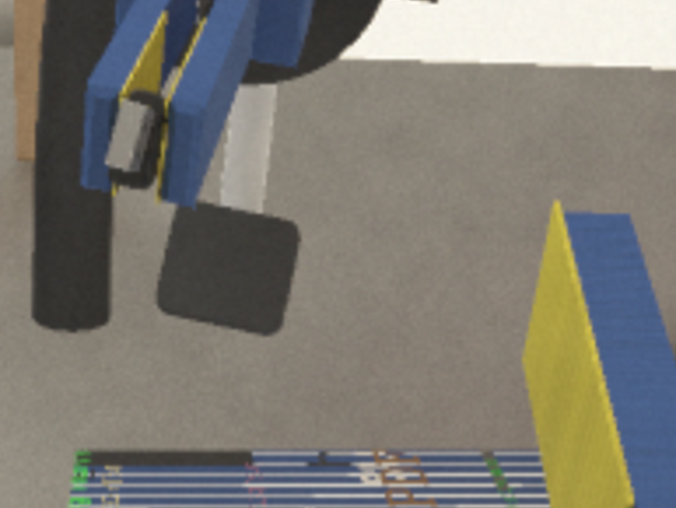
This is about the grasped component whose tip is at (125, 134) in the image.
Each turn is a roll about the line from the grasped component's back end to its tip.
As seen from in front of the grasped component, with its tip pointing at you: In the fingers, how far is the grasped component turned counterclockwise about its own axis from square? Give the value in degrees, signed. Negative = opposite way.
-5
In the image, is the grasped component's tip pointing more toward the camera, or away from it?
Toward
